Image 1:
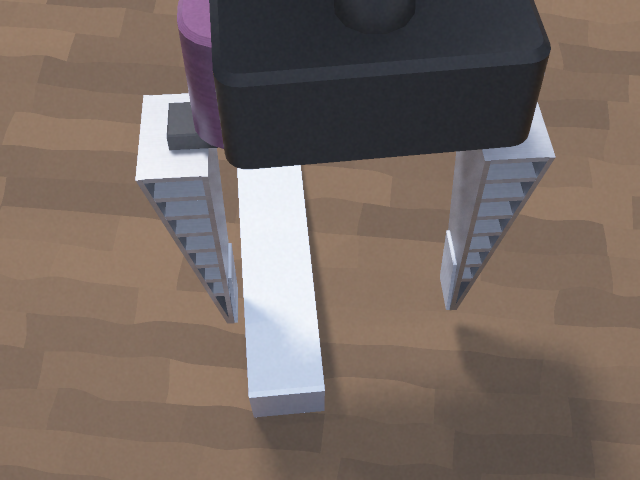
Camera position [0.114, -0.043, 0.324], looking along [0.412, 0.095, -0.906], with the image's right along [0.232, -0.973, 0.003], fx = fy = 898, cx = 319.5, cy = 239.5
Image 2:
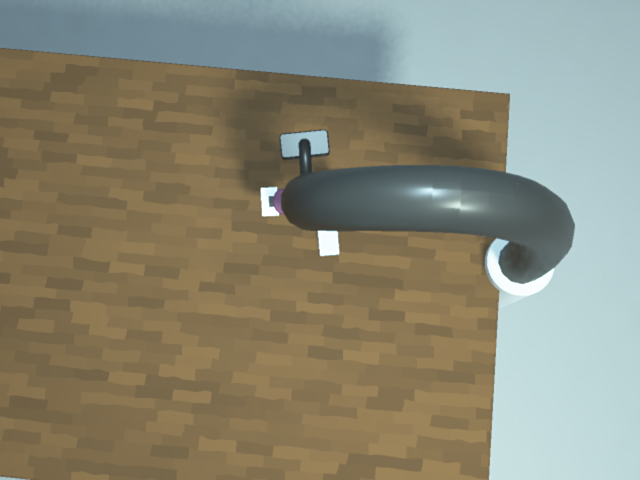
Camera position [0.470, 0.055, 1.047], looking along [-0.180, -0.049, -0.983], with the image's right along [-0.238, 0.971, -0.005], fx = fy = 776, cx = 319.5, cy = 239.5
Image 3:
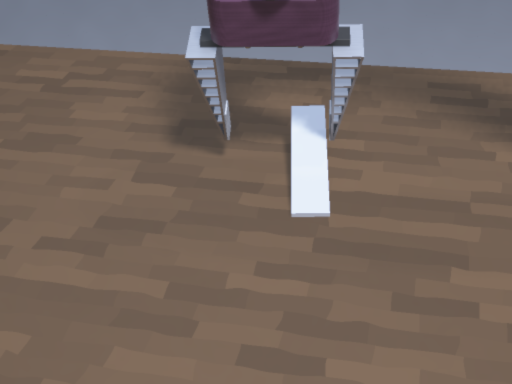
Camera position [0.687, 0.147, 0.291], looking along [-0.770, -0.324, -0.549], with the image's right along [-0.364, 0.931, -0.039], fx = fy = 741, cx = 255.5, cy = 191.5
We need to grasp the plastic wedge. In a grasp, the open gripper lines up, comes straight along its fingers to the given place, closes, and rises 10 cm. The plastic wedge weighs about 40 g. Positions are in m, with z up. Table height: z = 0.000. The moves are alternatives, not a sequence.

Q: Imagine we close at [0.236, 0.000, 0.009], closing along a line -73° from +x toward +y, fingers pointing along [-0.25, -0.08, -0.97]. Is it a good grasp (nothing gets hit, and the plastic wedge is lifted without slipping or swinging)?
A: Yes.

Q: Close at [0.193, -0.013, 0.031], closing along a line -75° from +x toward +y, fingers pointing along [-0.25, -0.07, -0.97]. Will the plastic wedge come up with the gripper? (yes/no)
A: no

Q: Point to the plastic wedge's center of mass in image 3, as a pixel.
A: [308, 151]

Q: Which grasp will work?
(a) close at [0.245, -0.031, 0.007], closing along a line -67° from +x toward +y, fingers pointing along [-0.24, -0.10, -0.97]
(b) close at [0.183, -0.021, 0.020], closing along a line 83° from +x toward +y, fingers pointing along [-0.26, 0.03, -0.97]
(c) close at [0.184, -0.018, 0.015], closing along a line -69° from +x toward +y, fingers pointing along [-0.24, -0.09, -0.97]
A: (c)

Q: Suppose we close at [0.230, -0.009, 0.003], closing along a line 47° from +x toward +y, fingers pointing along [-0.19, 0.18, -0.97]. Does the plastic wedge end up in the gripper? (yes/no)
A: no

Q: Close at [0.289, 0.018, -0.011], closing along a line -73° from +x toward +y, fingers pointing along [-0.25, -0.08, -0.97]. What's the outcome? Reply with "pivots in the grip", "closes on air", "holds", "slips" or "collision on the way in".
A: collision on the way in
